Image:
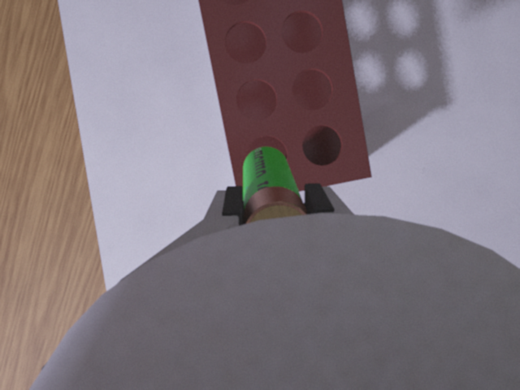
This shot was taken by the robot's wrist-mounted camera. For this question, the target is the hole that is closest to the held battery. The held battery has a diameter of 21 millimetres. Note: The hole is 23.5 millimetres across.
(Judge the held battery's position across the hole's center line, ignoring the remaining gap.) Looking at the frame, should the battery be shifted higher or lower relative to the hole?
Higher
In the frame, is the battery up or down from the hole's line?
It's down from the line in the frame.
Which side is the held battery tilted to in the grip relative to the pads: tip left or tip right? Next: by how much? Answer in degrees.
left, 1 deg
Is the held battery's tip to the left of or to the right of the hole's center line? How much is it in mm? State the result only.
left, 3.3 mm
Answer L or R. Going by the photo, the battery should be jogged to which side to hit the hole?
R
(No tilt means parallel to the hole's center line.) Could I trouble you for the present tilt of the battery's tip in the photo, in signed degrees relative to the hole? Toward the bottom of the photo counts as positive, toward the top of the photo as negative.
-15°
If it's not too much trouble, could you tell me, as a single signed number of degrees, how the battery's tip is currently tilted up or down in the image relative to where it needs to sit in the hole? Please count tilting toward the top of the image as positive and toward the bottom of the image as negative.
+15°
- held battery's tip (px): [265, 168]
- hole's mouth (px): [267, 156]
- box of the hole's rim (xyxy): [247, 135, 287, 176]
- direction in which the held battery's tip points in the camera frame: [-0.04, -0.35, 0.94]
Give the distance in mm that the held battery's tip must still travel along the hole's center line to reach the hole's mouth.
Unclear from nearly end-on: roughly 26 to 50 mm. A side view would settle it.
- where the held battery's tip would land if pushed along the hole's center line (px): [261, 167]
